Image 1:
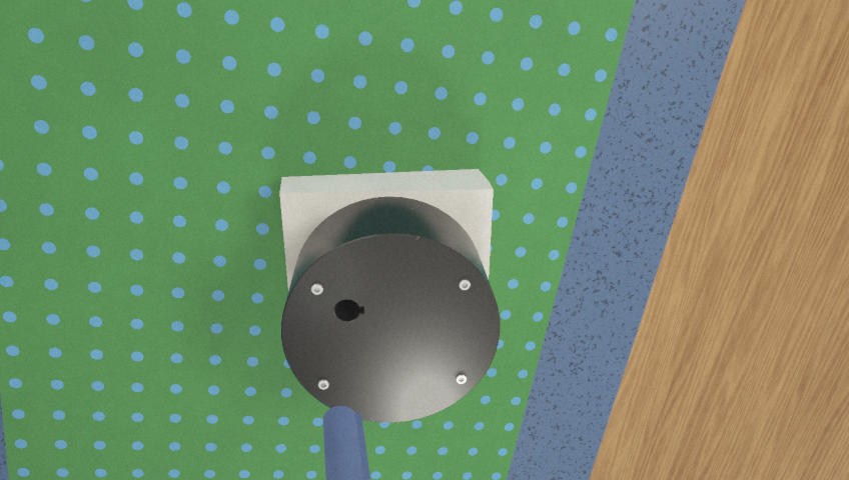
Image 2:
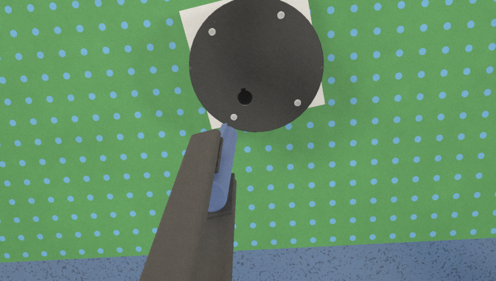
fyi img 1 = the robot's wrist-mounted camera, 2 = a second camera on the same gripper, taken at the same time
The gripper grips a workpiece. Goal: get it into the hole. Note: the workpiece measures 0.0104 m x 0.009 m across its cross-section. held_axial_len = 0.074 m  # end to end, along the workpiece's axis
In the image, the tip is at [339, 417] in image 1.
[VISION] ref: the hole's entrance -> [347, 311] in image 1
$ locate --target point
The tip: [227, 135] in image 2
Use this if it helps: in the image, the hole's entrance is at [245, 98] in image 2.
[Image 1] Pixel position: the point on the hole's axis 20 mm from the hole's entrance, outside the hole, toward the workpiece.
[344, 339]
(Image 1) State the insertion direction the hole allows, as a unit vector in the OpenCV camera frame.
[-0.08, -0.39, 0.92]
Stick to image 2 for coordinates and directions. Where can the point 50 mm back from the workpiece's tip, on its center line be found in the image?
[218, 169]
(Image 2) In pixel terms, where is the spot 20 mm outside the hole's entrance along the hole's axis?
[244, 105]
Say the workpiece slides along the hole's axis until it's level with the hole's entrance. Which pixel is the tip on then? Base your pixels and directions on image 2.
[233, 99]
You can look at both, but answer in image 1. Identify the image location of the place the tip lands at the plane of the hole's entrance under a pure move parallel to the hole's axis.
[348, 293]
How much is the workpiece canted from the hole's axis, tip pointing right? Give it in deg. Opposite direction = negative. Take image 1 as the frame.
-6
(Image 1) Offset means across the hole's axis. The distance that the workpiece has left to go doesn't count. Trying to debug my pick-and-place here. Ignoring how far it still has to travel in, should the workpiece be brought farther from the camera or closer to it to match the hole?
Farther
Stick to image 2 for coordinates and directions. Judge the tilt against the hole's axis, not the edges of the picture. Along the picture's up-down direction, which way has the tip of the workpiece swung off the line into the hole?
Downward
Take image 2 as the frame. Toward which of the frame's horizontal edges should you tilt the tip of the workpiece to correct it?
Toward the top edge
